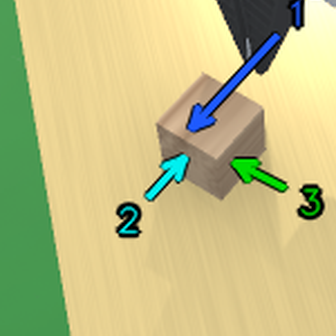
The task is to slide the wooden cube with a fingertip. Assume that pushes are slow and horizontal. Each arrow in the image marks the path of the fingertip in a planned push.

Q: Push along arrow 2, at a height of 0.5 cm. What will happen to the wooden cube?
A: It slides, and turns clockwise by about 15° (seen from above).
